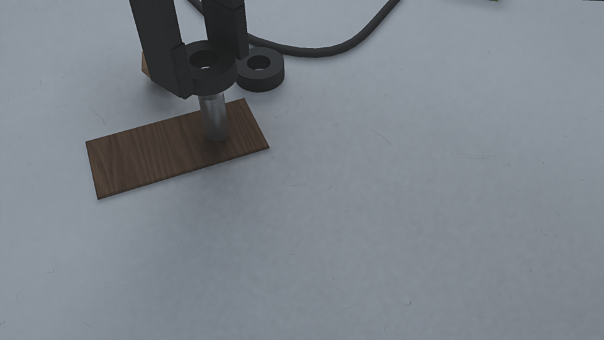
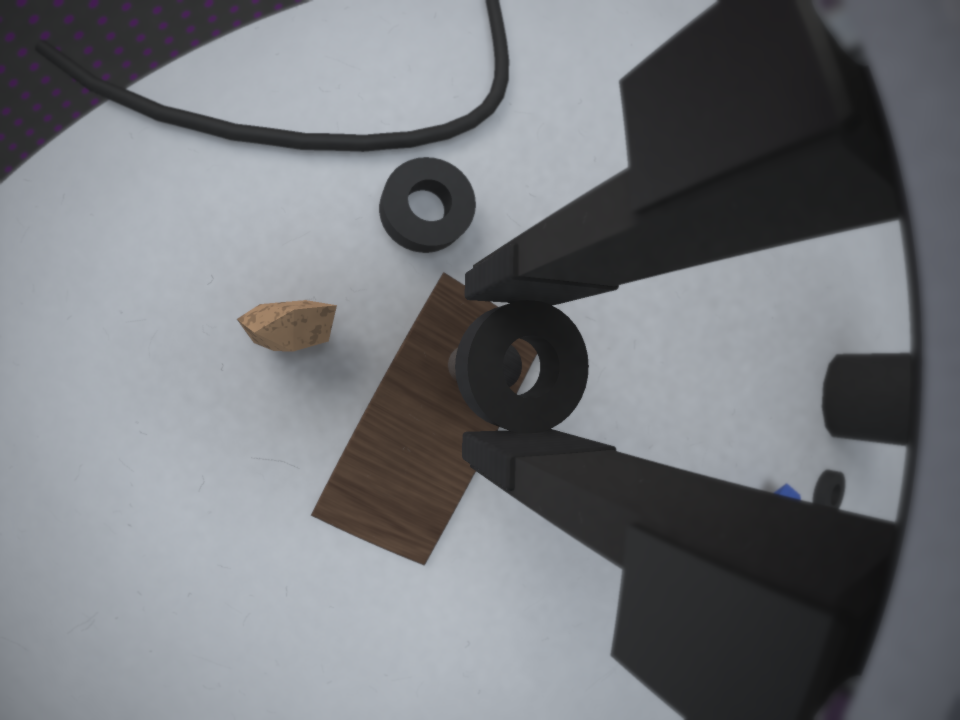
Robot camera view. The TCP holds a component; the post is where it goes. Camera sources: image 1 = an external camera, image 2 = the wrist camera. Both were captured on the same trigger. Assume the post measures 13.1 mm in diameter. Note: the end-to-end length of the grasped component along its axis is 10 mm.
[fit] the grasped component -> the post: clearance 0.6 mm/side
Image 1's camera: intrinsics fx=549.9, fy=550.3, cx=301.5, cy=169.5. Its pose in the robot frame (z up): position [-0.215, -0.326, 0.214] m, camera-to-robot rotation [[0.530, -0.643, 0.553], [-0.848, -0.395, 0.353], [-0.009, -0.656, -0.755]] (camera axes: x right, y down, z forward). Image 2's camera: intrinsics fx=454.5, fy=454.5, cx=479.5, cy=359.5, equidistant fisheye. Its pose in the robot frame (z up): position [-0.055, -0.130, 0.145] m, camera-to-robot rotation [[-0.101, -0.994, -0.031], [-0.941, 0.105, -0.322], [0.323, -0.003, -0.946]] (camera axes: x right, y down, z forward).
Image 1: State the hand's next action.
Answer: It's lined up and straight, so guide it straight on.
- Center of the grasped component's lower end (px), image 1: (206,75)
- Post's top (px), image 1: (210,91)
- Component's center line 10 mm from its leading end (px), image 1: (204,59)
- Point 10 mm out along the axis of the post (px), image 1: (207,76)
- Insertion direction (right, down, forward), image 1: [0.01, 0.66, 0.75]
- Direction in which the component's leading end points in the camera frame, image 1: [0.01, 0.66, 0.75]
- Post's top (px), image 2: (499,365)
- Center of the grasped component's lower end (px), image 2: (514,366)
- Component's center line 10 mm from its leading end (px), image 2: (531,366)
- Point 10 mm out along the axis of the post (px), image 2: (514,365)
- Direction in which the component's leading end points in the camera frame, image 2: [-0.32, 0.01, 0.95]
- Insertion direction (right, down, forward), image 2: [-0.32, 0.00, 0.95]
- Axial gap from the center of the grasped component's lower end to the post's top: 10.2 mm
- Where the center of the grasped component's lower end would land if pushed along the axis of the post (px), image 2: (499,366)
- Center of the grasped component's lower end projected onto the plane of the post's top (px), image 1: (209,91)
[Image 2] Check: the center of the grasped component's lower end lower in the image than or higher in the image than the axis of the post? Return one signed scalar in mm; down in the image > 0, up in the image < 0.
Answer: 0.2
